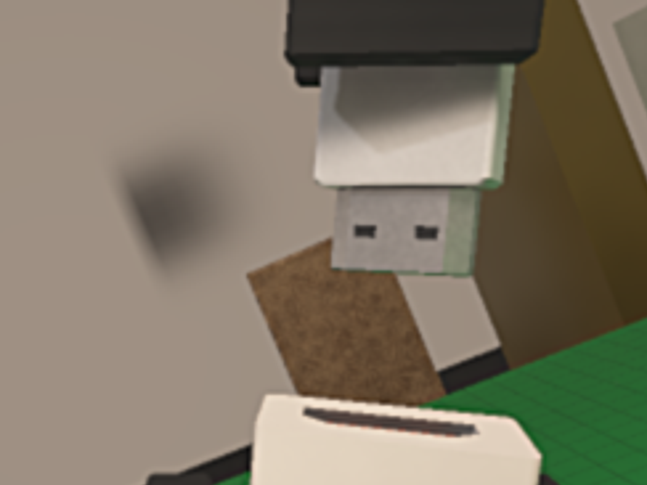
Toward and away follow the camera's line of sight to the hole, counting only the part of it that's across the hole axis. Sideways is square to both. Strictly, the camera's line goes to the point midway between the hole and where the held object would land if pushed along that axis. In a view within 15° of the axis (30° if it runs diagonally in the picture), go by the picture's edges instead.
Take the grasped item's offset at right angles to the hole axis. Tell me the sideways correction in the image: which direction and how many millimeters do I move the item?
Right, 0.7 mm
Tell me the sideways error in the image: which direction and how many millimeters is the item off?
Left, 0.7 mm
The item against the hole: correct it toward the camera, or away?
toward the camera
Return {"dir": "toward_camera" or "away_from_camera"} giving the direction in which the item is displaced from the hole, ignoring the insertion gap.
{"dir": "away_from_camera"}
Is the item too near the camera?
No
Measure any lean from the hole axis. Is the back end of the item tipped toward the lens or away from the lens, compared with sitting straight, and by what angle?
Away from the lens, 4°
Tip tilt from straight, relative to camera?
4° toward the camera.
